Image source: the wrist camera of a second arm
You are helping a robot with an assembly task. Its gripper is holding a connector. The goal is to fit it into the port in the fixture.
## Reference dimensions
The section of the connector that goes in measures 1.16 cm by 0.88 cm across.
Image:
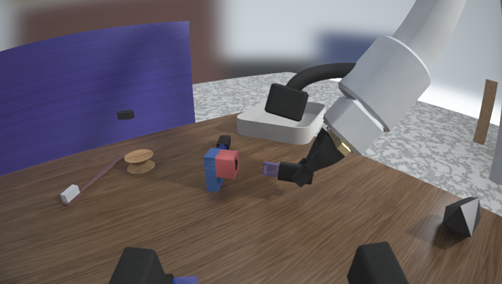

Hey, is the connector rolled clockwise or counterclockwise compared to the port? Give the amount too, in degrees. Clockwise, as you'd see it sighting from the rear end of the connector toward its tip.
Can't tell exactly from this view: somewhere between 27° clockwise and 11° counterclockwise. I'd look again from closer, or from another side.

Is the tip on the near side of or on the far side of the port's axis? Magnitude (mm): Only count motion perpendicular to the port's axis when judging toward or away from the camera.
Can't tell exactly from this view: somewhere between 8.0 mm to the near side and 10.0 mm to the far side. I'd look again from closer, or from another side.

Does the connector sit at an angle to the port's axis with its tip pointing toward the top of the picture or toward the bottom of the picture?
up

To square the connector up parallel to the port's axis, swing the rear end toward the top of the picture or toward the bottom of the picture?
up
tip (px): [263, 167]
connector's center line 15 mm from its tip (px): [279, 170]
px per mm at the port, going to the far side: 0.2
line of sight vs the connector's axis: 81°
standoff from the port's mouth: 26.8 mm
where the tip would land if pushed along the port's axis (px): [235, 165]
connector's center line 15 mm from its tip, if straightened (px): [279, 169]
